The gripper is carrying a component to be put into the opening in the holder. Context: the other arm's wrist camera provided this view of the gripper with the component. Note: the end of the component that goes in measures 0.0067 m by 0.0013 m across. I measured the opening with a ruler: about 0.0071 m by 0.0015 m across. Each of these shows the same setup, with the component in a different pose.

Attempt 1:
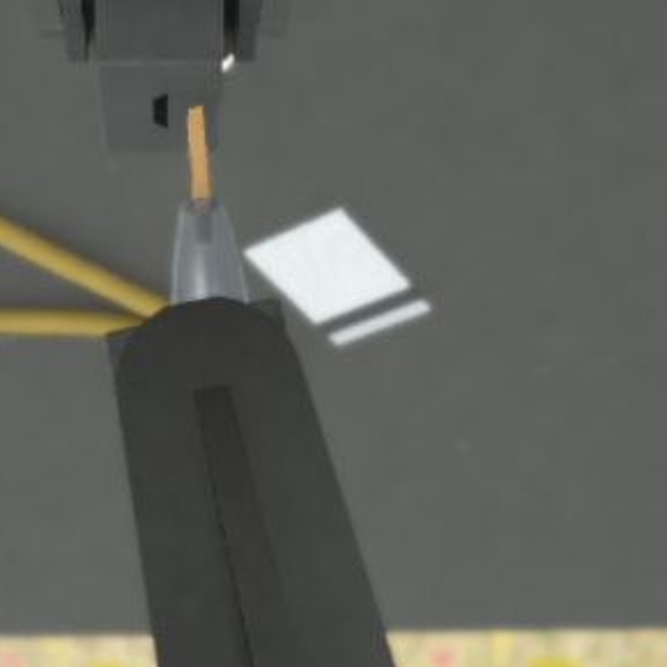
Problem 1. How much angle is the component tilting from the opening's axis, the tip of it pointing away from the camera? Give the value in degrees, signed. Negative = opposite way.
-13
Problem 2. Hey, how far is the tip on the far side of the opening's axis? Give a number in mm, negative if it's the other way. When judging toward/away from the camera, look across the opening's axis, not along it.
-3.4
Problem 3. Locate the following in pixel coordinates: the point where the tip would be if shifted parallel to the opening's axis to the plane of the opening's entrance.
(194, 93)
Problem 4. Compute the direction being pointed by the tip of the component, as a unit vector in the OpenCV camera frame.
[-0.08, -0.99, 0.10]

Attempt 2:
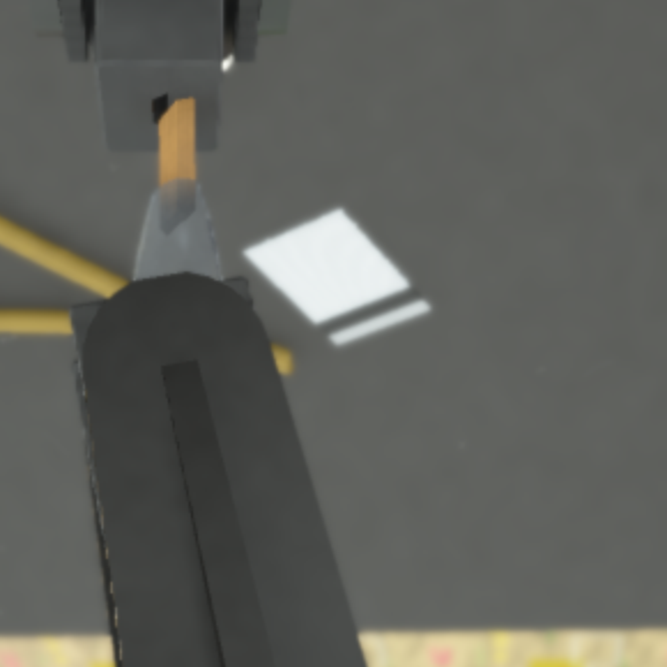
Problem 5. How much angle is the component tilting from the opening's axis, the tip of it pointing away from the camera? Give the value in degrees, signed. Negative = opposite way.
0
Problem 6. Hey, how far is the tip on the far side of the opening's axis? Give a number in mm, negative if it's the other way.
-0.7
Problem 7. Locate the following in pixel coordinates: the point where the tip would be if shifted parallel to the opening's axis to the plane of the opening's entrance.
(173, 108)
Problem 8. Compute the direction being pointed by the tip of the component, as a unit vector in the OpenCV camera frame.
[-0.01, -0.95, 0.32]

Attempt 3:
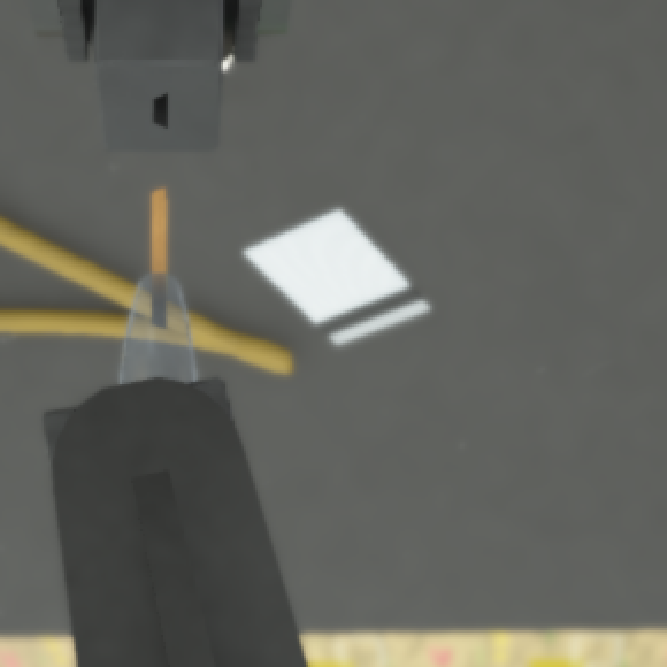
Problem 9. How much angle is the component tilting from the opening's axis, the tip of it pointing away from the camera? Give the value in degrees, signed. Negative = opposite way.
0
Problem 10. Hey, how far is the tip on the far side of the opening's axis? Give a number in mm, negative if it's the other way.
0.0
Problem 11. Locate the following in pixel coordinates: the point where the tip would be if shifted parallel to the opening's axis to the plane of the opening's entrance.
(160, 111)
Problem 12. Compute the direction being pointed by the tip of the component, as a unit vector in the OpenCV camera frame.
[0.00, -0.95, 0.32]

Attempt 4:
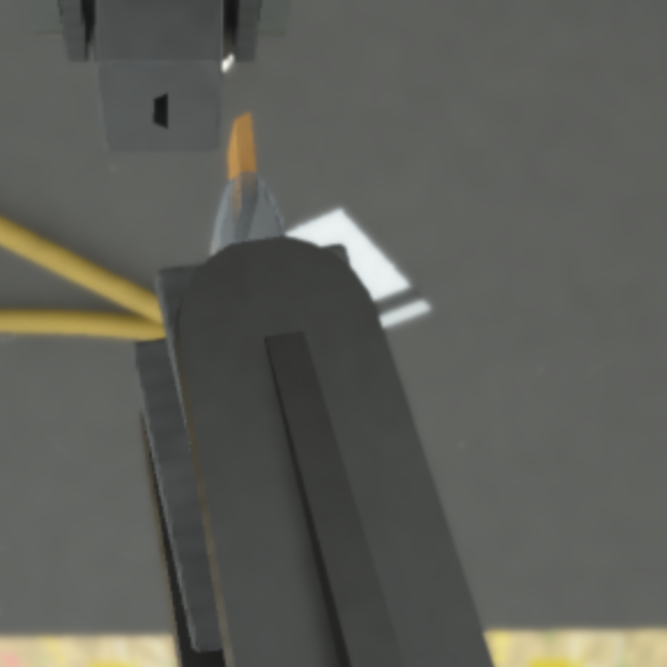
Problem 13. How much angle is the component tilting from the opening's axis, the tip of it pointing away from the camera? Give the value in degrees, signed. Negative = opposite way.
21
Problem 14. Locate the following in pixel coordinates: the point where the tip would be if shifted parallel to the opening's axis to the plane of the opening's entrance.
(237, 111)
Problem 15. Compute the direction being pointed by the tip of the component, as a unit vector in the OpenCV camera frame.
[-0.03, -0.77, 0.64]

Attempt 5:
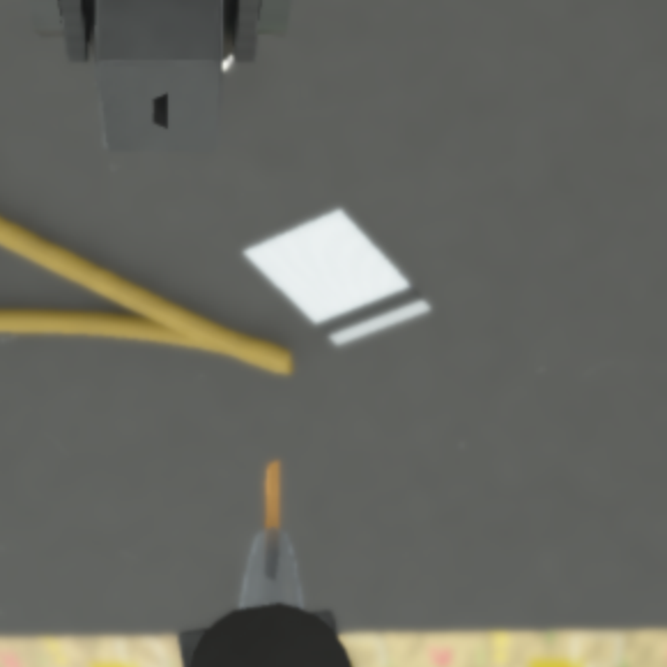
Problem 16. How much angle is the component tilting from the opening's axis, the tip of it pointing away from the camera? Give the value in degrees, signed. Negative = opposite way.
16
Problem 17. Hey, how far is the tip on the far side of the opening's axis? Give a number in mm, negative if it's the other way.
33.0
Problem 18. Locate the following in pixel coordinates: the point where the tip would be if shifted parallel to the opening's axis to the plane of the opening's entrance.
(267, 245)
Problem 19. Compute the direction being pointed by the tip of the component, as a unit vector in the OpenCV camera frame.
[0.05, -0.82, 0.57]

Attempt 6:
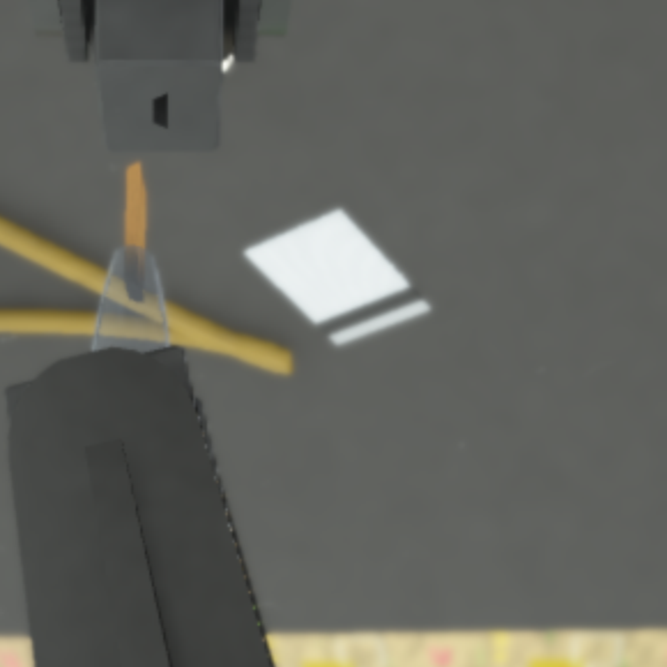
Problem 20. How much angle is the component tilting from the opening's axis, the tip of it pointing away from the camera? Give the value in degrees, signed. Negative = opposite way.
1
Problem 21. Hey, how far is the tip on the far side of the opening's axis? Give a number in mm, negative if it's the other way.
0.1
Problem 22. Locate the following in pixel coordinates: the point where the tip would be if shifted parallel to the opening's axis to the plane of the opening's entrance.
(137, 111)
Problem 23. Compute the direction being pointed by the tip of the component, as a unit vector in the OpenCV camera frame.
[0.01, -0.94, 0.34]
